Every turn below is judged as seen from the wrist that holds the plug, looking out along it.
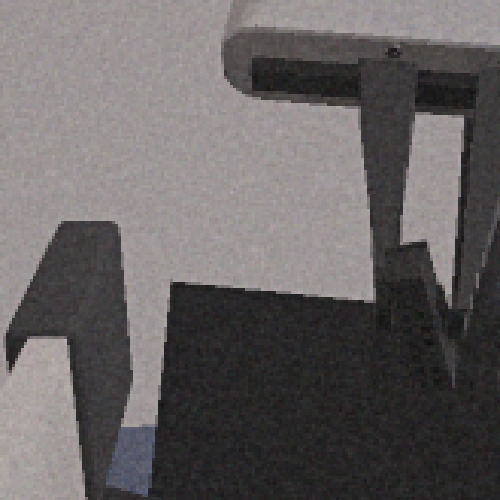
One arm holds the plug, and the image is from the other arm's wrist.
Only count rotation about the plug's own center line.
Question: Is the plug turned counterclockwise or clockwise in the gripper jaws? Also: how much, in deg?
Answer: 18° clockwise
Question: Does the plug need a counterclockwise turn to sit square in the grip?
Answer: yes
